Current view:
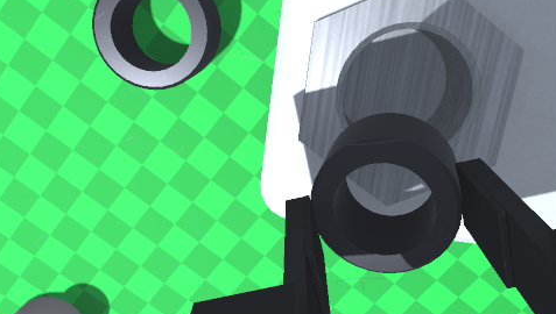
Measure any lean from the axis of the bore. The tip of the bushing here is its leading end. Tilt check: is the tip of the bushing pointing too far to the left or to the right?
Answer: right
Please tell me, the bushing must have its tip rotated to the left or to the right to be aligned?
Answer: To the left.
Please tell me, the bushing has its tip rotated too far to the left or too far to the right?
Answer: Too far to the right.
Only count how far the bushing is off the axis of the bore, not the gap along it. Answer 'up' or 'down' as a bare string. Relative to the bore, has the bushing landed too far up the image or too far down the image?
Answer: down
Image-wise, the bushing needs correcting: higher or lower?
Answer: Higher
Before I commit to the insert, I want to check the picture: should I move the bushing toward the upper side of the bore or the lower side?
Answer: Move it toward the upper side in the picture.
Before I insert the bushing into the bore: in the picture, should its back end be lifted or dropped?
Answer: Lifted
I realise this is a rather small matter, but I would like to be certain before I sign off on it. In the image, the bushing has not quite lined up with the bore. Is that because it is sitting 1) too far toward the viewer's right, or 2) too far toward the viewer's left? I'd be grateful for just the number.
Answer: 2
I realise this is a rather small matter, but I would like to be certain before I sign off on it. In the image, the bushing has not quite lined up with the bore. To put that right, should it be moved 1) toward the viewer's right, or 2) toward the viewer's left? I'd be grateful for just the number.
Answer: 1
